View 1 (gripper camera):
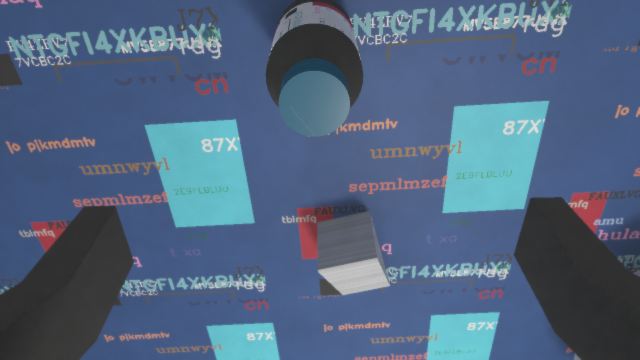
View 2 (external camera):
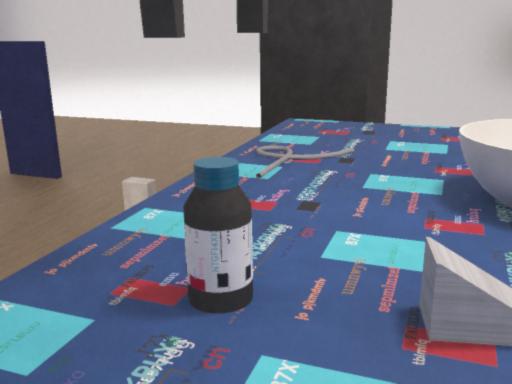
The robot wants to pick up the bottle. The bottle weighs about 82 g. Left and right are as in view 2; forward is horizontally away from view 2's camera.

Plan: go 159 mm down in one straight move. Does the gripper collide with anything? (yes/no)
yes
